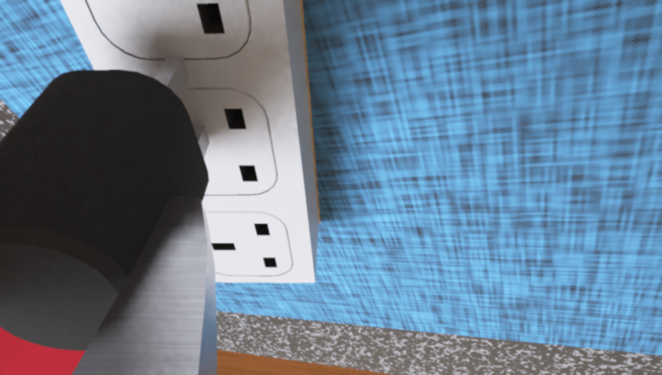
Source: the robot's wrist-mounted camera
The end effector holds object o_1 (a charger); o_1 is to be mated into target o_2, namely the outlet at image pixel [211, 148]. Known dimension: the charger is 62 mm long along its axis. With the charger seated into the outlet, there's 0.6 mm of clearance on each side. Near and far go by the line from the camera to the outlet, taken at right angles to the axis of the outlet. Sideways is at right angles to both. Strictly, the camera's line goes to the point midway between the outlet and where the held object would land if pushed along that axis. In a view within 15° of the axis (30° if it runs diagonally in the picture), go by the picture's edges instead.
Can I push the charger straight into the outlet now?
Not yet. Shift the charger 18.7 mm right and 9.5 mm farther from the camera. Then guide it straight in.
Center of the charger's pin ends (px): (156, 102)
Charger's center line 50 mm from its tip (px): (78, 252)
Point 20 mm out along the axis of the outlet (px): (195, 196)
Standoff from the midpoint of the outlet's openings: 1.1 mm
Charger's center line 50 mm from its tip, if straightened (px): (78, 252)
